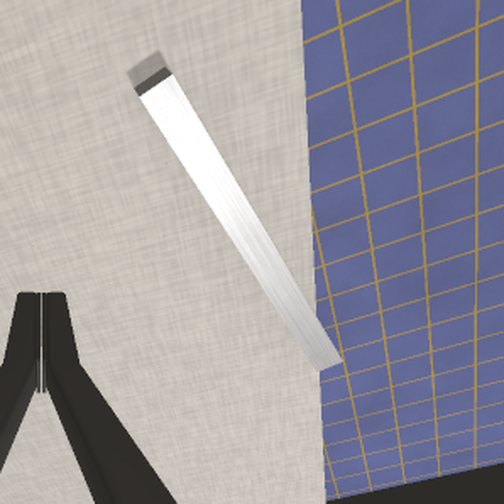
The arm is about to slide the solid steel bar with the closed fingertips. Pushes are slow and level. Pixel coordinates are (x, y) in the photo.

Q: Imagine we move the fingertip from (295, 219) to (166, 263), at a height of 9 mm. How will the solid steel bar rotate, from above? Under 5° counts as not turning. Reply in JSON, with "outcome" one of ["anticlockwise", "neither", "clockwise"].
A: {"outcome": "anticlockwise"}
